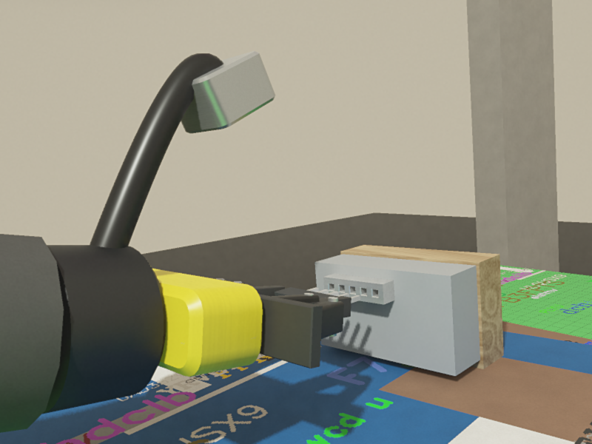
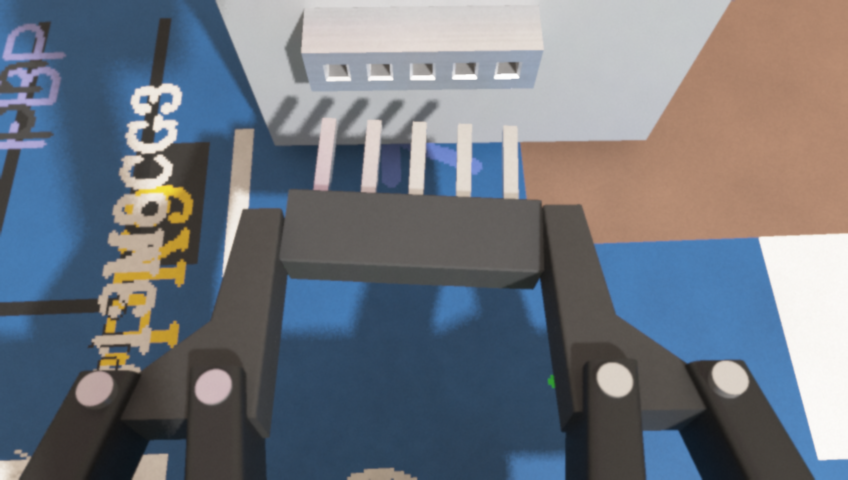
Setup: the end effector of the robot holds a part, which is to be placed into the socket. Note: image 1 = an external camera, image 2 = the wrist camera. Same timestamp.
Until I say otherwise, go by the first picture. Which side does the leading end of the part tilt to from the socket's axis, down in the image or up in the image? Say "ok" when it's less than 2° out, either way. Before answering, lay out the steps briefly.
Leading end at [337, 293]
10 mm back along its center line: [324, 297]
If it were straight, that would be at [325, 297]
The difference has a component of 0.4 px up in the image
At about 1.85 px/mm, that's 0.4 / 1.85 = 0.2 mm
Its back end leans asin(0.2 / 10) = 1° that way, so its leading end points down in the image
So: ok
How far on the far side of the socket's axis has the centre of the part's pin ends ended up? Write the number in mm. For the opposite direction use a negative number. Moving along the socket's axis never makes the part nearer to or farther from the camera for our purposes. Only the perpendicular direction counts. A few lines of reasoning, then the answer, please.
The first picture: leading end at [337, 293], socket at [352, 290]
The second picture: leading end at [419, 125], socket at [422, 71]
Let g be the gap along the axis, d the offset away from the first picture's camera, and s the offset downward in the first picture
s ≈ -1.0 mm
In the first picture it looks 8.6 mm out along the axis: 0.66 g + 0.75 d = 8.6
In the second picture it looks -0.8 mm across the axis (right is positive): -0.94 d + 0.35 s = -0.8
Solving: g = 12.5 mm, d = 0.5 mm
So: +0.5
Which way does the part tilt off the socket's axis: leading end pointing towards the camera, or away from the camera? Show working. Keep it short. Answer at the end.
If it were straight, the part would be seen about 43° from end-on
It's seen about 47° from end-on
Its back end leans 47 - 43 = 4° away from the camera, so its leading end points towards the camera
So: Towards
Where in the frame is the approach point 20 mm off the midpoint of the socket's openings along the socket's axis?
[329, 298]
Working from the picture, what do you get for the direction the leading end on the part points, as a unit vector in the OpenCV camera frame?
[0.74, -0.14, 0.66]
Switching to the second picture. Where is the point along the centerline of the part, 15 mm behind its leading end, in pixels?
[415, 201]
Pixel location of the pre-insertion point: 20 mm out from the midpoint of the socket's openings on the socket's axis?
[424, 165]
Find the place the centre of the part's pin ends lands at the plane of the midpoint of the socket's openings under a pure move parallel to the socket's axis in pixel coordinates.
[418, 68]
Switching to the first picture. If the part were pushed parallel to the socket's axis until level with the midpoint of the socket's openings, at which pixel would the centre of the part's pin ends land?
[351, 288]
